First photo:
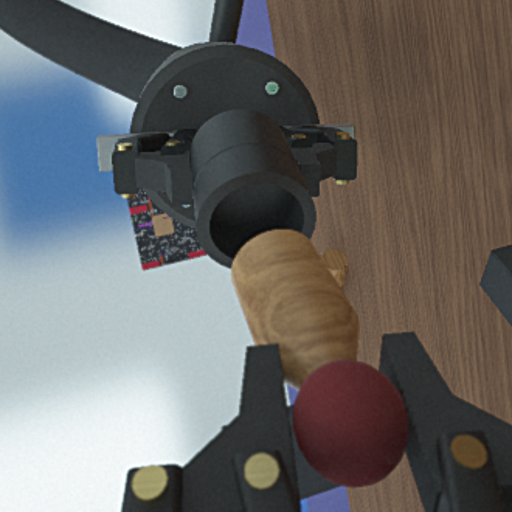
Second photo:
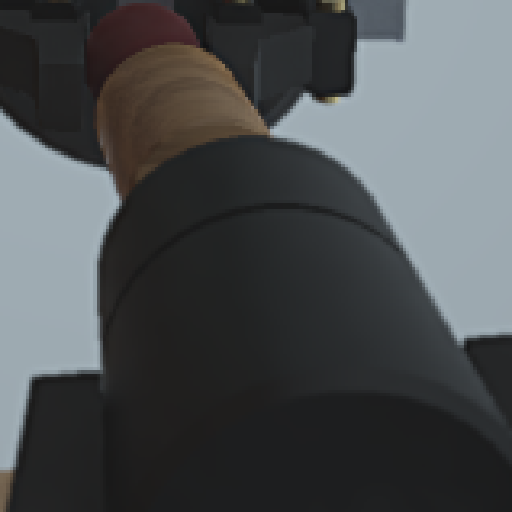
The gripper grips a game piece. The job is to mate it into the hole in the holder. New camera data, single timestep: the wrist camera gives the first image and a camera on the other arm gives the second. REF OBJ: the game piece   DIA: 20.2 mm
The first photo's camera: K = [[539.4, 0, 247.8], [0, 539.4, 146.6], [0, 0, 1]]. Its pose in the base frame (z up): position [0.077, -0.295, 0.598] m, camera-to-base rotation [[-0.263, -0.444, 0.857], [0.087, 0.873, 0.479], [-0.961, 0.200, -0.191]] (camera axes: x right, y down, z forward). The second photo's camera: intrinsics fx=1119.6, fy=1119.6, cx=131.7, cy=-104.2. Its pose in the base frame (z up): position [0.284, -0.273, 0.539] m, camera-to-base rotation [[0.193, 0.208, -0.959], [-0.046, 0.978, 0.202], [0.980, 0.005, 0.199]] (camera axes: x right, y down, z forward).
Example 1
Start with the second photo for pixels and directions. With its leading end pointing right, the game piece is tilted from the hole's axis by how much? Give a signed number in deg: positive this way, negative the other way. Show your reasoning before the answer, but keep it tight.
Leading end at (211, 199)
30 mm back along its center line: (157, 92)
If it were straight, that would be at (183, 100)
The difference has a component of 22.1 px left
At about 7.03 px/mm, that's 22.1 / 7.03 = 3.1 mm
Its back end leans asin(3.1 / 30) = 6° that way, so its leading end points right
Answer: 6
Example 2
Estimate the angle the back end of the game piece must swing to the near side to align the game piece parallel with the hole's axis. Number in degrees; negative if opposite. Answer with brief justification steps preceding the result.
Leading end at (211, 199)
30 mm back along its center line: (157, 92)
If it were straight, that would be at (183, 100)
The difference has a component of 15.7 px to the near side
At about 6.59 px/mm, that's 15.7 / 6.59 = 2.4 mm
Its back end leans asin(2.4 / 30) = 5° that way, so its leading end points to the far side
Answer: -5
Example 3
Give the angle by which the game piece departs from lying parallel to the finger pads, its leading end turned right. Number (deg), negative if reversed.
11
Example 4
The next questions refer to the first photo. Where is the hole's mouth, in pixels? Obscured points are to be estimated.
(257, 224)
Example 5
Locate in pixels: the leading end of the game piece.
(273, 266)
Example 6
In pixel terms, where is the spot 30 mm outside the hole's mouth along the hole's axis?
(279, 311)
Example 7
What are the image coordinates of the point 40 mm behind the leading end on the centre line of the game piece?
(347, 416)
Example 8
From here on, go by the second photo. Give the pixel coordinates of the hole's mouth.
(245, 275)
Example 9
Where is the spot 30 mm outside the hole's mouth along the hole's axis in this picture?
(207, 150)
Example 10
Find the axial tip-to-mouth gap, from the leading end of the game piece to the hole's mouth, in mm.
16.4 mm
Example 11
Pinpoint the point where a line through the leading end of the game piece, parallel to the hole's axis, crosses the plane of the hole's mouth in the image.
(232, 274)
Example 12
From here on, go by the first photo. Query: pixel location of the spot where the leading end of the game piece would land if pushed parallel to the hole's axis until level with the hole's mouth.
(262, 223)
